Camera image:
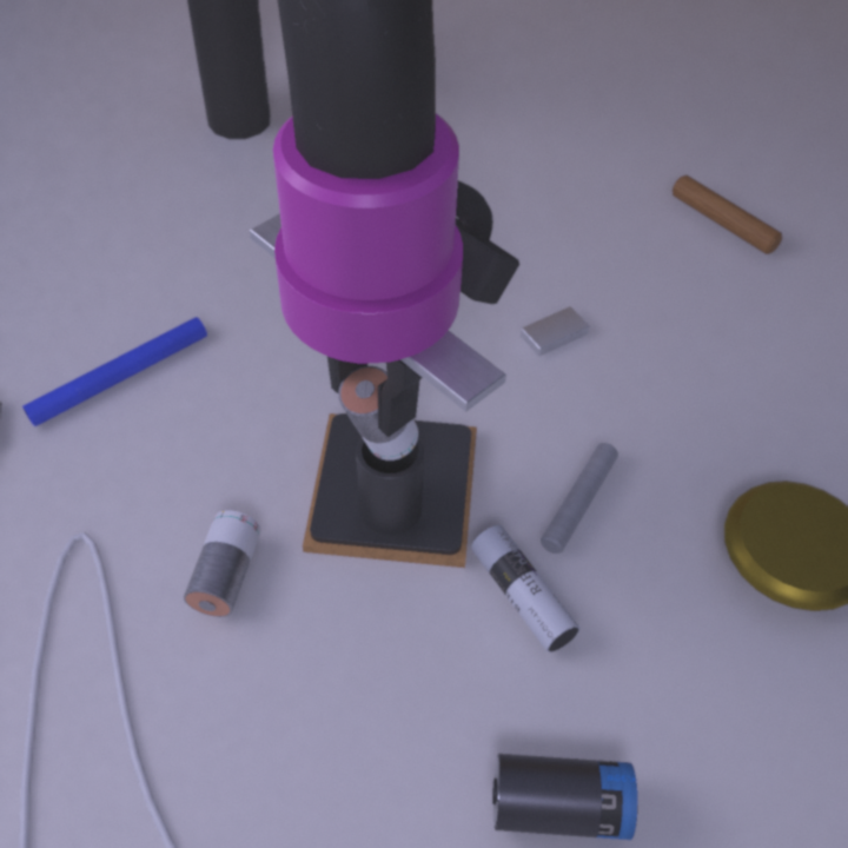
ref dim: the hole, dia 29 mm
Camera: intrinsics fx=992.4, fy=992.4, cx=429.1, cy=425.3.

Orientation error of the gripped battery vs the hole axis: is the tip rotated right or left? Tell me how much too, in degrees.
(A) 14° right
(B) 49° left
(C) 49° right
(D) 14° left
A

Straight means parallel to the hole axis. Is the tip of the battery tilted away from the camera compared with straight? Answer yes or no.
yes

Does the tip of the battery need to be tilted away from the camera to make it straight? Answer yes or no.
no

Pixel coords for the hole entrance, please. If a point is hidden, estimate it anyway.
(390, 450)

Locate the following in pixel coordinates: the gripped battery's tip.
(393, 436)

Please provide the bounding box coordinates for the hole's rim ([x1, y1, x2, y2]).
[361, 428, 418, 473]

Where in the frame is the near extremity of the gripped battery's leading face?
(394, 459)

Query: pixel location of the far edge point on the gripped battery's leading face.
(391, 413)

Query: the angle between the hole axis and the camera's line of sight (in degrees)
37

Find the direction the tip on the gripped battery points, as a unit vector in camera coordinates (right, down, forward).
[0.22, 0.43, 0.88]

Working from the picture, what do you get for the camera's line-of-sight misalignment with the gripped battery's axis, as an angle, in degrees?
29

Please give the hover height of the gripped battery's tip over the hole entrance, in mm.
12.5

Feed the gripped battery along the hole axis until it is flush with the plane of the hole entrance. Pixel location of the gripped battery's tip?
(393, 451)
